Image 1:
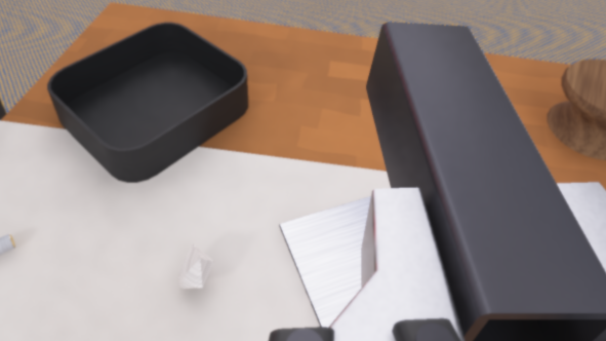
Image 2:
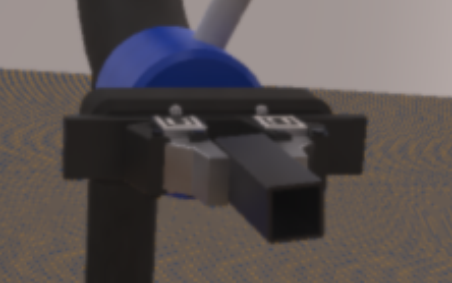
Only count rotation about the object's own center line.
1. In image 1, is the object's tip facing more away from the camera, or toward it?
Away

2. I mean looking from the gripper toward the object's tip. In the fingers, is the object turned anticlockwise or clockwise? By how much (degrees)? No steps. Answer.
Clockwise, 4.9°

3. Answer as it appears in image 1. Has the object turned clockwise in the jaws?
Yes

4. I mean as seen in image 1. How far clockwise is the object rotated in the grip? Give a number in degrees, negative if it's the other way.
4.9

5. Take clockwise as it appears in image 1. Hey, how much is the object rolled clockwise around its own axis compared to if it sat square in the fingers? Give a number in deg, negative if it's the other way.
4.9
